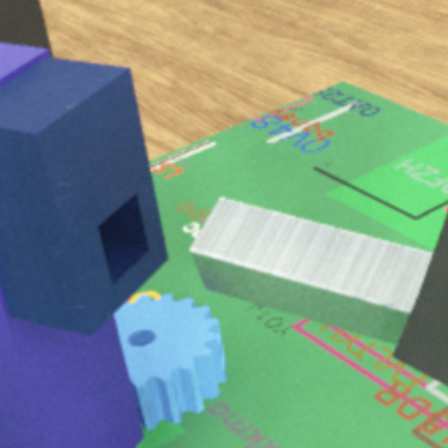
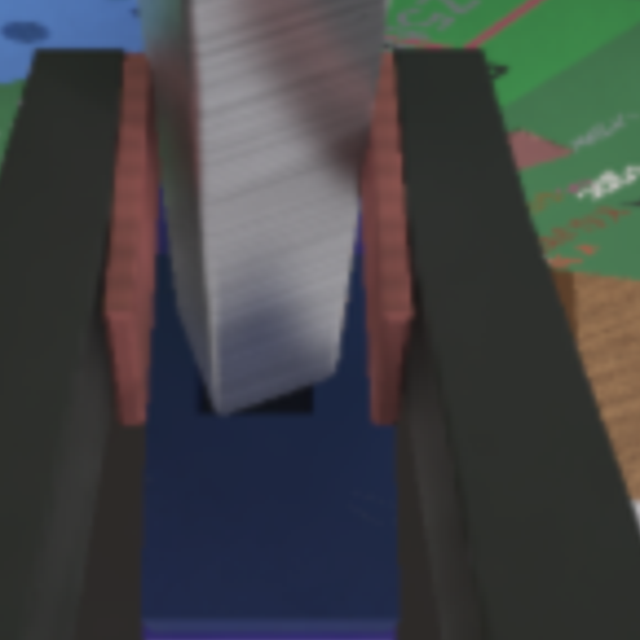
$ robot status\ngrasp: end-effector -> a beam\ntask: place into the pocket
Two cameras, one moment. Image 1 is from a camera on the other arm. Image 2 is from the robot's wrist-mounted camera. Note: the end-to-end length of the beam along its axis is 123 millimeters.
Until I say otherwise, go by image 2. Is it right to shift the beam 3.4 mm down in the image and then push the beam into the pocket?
Not yet. That move goes the wrong way. Tilt the beam's back end 5 deg down in the image, pivoting on its leading end. Roll it 20 deg clockwise, as seen from its back end. Shift the beam 3.4 mm up in the image. Then push it straight in.

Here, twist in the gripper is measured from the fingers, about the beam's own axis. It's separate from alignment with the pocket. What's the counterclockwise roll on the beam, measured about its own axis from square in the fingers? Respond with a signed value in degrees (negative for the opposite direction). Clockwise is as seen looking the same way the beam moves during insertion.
+20
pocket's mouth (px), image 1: (124, 238)
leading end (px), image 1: (213, 244)
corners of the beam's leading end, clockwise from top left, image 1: (221, 195), (236, 238), (206, 291), (189, 249)
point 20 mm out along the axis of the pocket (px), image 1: (202, 254)
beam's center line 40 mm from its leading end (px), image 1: (386, 292)
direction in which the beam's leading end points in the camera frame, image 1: [-0.92, -0.28, 0.28]
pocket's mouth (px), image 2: (255, 356)
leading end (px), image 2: (256, 338)
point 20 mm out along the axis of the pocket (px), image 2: (254, 318)
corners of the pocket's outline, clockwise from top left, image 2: (198, 301), (312, 301), (313, 413), (196, 413)
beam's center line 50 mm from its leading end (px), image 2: (256, 156)
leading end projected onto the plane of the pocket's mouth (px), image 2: (256, 381)
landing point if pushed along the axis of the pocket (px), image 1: (121, 226)
